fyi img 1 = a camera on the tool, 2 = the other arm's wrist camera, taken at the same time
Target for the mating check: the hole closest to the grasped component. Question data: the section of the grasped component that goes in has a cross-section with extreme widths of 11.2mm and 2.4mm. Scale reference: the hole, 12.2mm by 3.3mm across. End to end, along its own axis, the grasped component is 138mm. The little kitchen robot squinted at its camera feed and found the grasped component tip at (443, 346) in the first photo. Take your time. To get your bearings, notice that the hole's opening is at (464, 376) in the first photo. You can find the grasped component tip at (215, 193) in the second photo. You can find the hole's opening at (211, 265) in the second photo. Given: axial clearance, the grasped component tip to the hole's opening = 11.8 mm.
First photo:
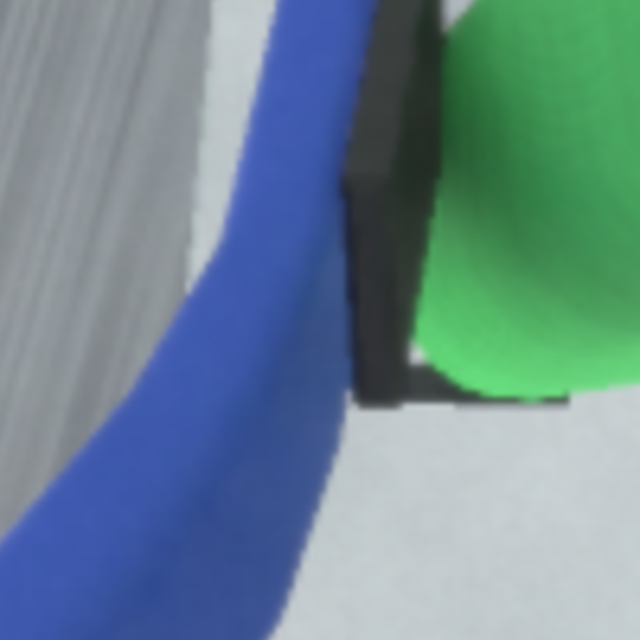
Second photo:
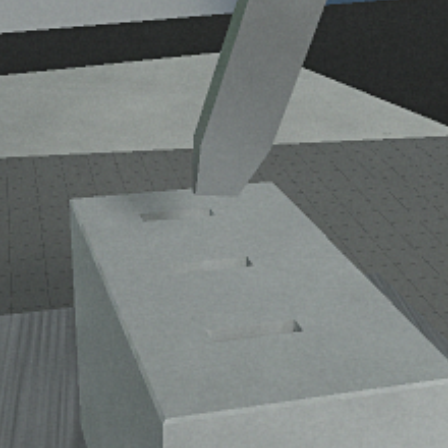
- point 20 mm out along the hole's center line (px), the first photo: (434, 274)
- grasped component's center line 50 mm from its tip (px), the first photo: (622, 231)
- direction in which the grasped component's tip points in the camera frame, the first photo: [-0.26, 0.23, 0.94]
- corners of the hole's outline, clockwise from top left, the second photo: (168, 264), (246, 256), (253, 265), (173, 274)
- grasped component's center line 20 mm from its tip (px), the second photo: (261, 59)
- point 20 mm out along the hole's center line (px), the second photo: (214, 133)
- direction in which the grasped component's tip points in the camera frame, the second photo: [-0.28, 0.80, 0.53]
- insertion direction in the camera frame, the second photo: [-0.01, 0.88, 0.47]
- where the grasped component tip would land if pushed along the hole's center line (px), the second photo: (213, 269)
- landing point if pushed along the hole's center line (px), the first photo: (460, 402)
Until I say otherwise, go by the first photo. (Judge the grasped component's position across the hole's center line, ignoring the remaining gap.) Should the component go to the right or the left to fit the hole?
It should go to the right.
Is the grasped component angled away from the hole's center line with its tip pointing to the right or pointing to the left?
left
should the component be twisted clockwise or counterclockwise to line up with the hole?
clockwise
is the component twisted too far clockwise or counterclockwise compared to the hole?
counterclockwise
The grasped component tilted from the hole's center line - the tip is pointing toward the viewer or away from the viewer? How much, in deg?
away, 14°
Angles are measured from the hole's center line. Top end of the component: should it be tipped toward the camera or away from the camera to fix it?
away
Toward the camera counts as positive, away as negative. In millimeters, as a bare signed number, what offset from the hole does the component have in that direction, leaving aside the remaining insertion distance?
1.4
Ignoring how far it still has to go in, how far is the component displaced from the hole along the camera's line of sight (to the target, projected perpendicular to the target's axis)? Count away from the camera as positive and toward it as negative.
-1.4 mm
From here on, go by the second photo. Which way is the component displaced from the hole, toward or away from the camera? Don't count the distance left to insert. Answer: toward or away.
toward
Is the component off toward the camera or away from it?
toward
